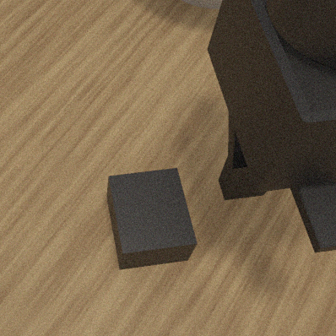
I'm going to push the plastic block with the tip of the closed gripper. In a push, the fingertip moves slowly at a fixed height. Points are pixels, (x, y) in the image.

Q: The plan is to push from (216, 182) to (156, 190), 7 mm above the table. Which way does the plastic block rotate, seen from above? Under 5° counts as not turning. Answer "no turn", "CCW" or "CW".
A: CCW
